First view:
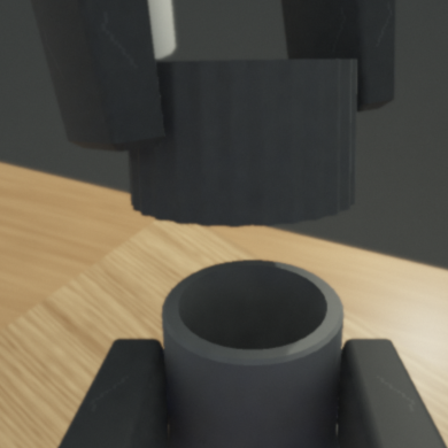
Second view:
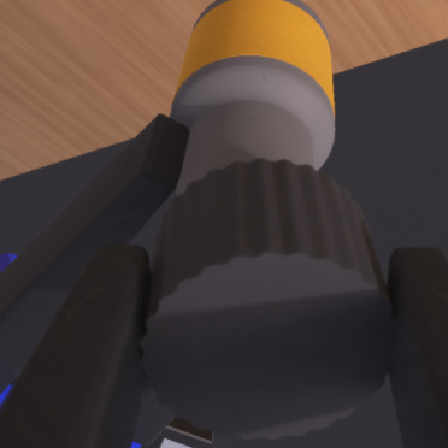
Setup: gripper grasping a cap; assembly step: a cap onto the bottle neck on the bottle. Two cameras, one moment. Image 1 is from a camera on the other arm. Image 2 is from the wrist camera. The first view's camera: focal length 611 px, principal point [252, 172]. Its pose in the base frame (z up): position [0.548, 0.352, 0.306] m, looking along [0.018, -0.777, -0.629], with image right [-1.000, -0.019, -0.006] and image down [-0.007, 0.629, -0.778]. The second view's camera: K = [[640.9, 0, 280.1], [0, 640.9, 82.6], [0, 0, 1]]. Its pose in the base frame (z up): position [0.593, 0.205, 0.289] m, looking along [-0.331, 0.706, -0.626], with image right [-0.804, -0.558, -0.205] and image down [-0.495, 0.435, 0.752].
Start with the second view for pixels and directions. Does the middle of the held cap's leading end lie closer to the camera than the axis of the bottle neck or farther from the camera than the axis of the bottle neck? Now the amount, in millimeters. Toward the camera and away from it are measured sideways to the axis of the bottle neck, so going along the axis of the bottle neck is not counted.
closer, 8.6 mm
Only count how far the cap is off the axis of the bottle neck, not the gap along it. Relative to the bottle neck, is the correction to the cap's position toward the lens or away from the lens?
Away from the lens
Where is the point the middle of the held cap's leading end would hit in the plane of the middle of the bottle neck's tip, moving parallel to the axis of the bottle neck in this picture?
[266, 192]
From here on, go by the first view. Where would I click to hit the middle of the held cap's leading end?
[243, 198]
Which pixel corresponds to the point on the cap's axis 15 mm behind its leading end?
[241, 95]
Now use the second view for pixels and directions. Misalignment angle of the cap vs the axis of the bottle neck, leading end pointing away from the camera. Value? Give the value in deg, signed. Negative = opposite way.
+11
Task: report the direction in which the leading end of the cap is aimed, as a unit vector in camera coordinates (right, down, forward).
[-0.08, -0.43, 0.90]
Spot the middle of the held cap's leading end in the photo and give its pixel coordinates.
[262, 248]
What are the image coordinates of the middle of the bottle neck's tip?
[242, 225]
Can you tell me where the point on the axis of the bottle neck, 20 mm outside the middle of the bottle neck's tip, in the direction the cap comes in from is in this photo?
[232, 328]
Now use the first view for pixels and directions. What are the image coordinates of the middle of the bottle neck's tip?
[252, 302]
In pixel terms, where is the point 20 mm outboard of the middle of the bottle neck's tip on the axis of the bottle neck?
[252, 168]
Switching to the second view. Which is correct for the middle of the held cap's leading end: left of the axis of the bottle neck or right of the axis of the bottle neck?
right
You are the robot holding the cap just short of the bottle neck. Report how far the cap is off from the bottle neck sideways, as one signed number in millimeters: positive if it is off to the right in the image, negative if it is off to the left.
+3.6 mm
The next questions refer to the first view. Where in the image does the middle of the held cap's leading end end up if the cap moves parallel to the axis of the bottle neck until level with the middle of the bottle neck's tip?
[244, 268]
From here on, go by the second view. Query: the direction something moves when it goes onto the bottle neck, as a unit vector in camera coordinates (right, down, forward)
[0.03, -0.59, 0.81]
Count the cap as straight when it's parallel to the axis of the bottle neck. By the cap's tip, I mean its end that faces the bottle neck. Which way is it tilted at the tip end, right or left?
left
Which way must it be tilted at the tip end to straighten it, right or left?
right
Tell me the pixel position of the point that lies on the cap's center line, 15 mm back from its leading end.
[269, 324]
